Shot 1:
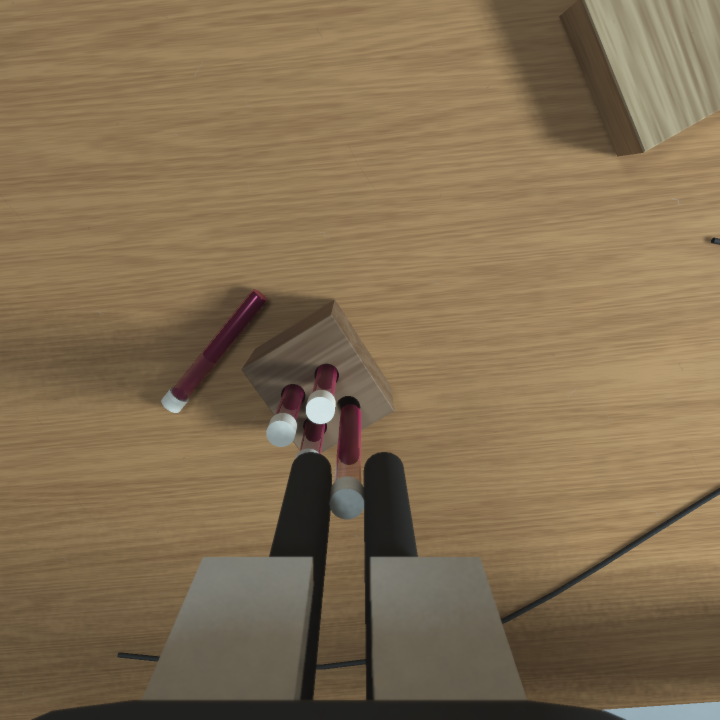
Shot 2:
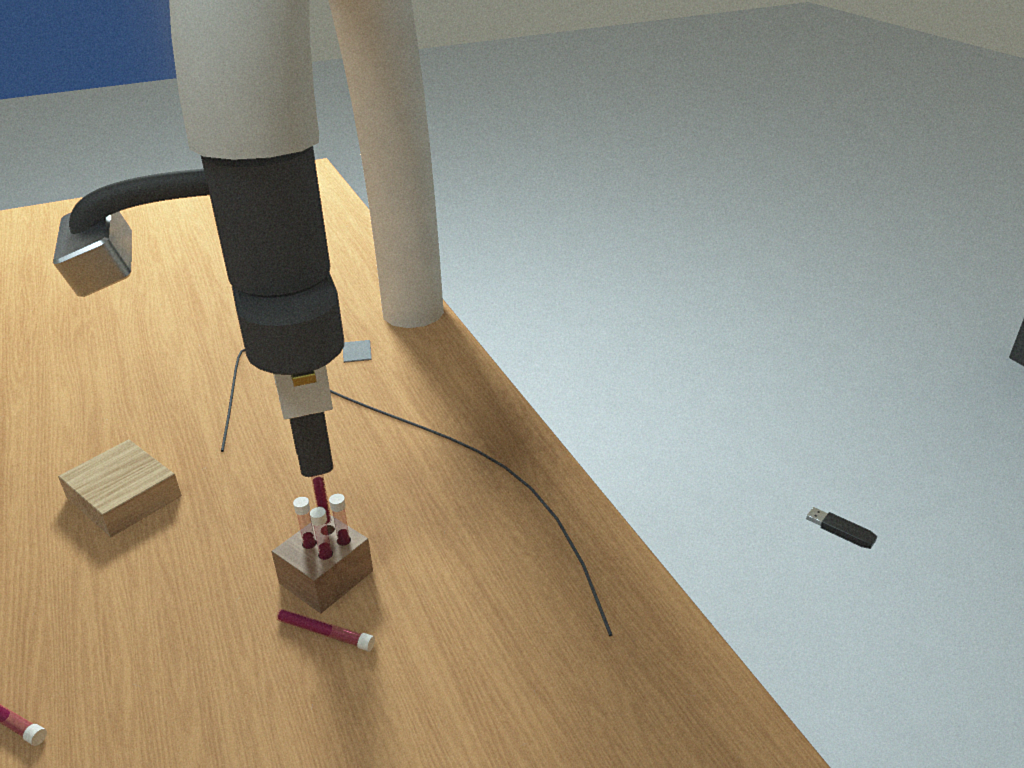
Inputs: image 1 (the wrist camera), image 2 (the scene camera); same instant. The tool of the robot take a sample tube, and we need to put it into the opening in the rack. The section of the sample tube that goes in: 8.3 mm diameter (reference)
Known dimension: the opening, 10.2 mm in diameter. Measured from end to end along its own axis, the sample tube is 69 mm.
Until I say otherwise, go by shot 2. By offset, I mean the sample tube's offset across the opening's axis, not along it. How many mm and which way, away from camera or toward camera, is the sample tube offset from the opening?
1.1 mm away from the camera.
